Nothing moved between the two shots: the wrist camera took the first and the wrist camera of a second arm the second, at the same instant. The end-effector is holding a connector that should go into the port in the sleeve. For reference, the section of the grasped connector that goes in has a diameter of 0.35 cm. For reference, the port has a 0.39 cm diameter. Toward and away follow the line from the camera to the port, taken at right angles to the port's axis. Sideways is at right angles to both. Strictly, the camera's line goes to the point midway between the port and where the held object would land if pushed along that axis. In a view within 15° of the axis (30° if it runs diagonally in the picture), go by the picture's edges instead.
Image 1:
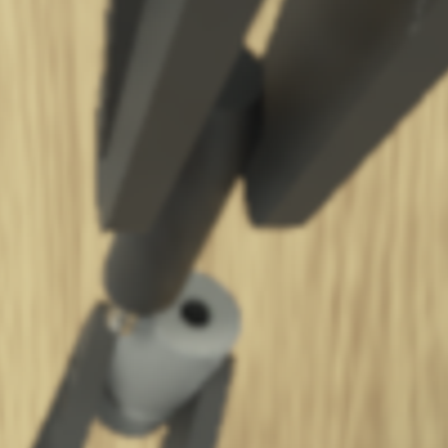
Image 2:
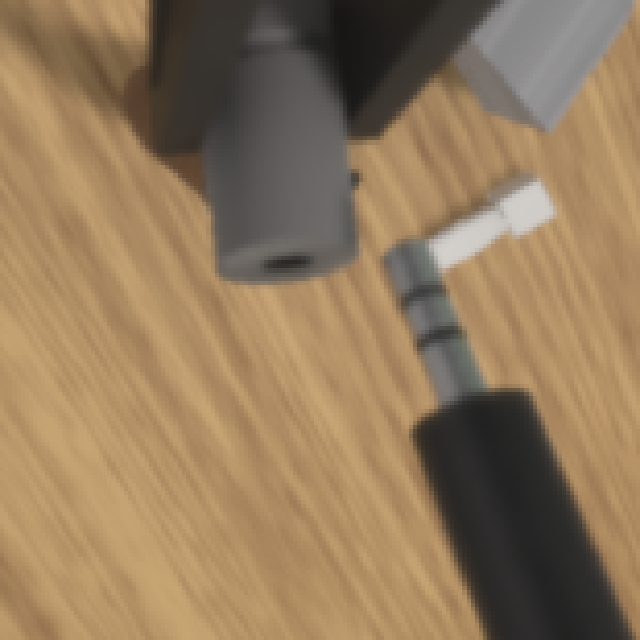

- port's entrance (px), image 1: [195, 313]
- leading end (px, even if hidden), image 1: [124, 321]
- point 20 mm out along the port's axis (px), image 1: [273, 214]
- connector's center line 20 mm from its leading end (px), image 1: [151, 254]
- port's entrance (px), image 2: [287, 262]
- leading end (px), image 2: [403, 247]
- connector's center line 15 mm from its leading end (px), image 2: [475, 430]
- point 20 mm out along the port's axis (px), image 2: [316, 520]
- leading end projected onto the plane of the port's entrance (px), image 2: [401, 232]
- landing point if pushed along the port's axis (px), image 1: [121, 326]
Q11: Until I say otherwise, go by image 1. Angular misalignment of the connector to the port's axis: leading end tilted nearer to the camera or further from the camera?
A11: further
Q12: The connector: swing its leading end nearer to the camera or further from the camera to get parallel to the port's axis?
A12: nearer
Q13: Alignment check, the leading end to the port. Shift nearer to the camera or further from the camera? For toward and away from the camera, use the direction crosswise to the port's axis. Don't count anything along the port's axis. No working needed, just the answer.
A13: further
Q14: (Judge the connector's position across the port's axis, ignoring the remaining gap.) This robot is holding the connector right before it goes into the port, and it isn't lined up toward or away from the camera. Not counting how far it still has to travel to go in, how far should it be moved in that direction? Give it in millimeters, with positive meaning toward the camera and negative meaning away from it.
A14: -7 mm
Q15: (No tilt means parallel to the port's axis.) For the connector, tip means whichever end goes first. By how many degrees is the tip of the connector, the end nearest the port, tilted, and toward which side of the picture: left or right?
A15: 4° to the right
